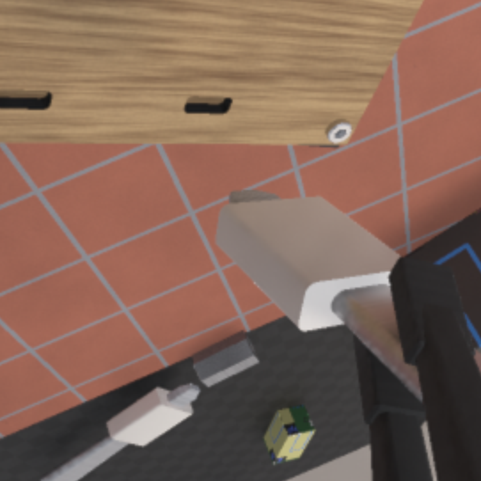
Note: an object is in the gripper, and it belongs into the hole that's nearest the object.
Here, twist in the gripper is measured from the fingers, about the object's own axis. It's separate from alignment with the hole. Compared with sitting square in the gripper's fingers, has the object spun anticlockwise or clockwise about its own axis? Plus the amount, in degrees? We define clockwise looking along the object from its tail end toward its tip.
0°
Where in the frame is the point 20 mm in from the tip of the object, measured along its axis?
[297, 243]
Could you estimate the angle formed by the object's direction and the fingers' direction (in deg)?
30
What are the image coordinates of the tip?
[242, 196]
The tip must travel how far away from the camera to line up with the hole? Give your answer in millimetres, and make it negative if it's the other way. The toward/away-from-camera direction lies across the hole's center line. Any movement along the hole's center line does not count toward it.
1.1
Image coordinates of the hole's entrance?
[208, 105]
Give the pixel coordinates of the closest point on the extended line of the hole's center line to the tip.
[250, 196]
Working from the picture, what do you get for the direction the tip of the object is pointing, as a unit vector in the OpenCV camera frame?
[-0.50, -0.47, 0.73]
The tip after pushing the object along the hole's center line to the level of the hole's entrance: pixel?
[200, 104]
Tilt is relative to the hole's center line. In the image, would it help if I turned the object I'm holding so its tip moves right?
Yes
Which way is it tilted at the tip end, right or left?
left
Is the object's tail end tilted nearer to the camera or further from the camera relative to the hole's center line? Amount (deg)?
16° nearer
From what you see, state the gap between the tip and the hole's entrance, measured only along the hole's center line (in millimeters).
27.0
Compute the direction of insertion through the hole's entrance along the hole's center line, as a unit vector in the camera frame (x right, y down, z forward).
[-0.34, -0.76, 0.55]
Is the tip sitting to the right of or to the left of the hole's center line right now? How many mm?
1.4 mm left
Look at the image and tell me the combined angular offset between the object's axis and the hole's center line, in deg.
22
